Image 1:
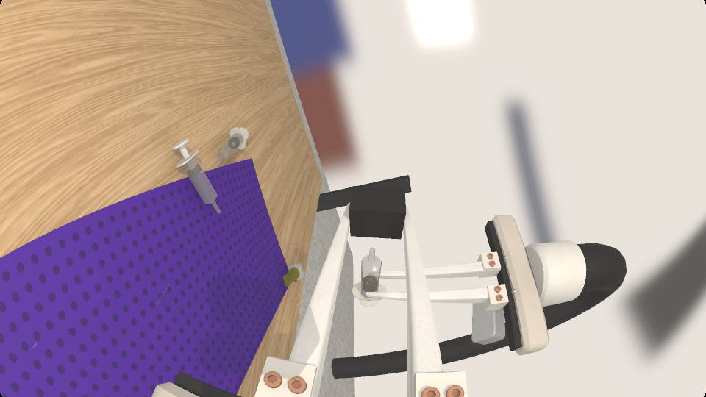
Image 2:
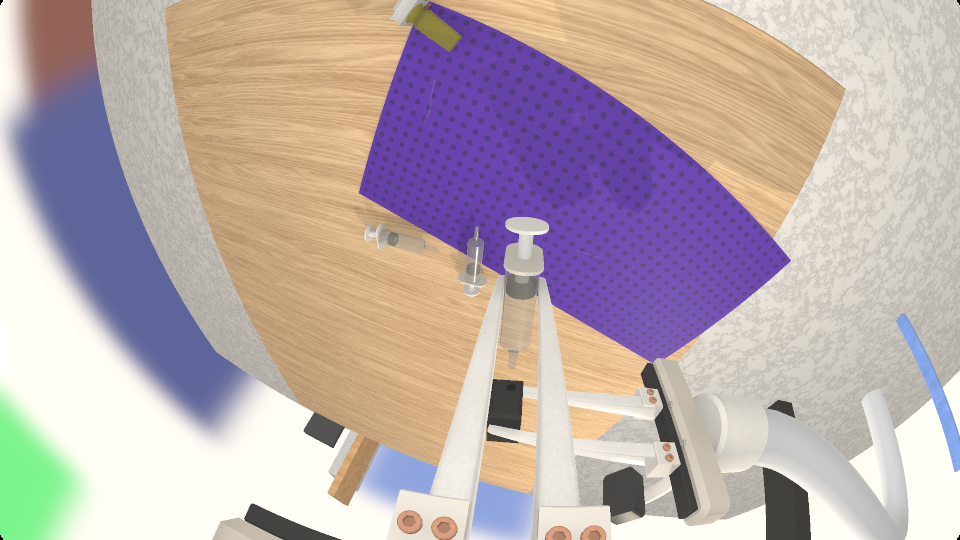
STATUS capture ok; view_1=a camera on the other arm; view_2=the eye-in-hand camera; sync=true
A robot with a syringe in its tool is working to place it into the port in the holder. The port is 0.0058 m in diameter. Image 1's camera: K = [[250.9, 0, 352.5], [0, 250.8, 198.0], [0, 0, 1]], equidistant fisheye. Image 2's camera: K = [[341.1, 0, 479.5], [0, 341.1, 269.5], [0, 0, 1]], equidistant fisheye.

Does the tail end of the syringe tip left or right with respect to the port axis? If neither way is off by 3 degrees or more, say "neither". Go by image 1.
neither

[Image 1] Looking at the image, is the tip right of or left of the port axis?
right

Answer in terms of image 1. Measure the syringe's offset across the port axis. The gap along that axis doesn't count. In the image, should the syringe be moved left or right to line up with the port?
Left

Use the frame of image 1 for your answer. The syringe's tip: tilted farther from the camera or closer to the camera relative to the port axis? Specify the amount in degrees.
farther, 2 degrees

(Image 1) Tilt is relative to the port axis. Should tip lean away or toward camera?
toward

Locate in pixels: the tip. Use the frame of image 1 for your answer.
(372, 249)

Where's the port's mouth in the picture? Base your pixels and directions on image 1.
(365, 230)

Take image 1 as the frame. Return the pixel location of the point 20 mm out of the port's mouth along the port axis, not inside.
(364, 248)

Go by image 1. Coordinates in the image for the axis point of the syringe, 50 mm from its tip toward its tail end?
(369, 283)

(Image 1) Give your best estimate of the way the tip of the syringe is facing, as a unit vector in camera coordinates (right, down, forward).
[-0.02, -0.74, -0.67]

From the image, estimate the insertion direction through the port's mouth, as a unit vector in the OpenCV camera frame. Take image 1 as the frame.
[-0.03, -0.72, -0.70]

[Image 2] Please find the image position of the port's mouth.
(511, 387)

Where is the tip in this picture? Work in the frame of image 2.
(511, 367)

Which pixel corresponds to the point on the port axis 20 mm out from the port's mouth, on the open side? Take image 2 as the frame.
(513, 363)

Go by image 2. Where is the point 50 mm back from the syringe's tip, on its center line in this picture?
(521, 287)

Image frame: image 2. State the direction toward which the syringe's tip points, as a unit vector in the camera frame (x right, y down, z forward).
[-0.03, 0.89, 0.46]

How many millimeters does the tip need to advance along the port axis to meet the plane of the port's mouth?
21.6 mm

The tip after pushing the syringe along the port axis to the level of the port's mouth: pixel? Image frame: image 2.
(509, 394)

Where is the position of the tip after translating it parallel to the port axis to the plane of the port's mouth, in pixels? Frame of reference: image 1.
(373, 230)
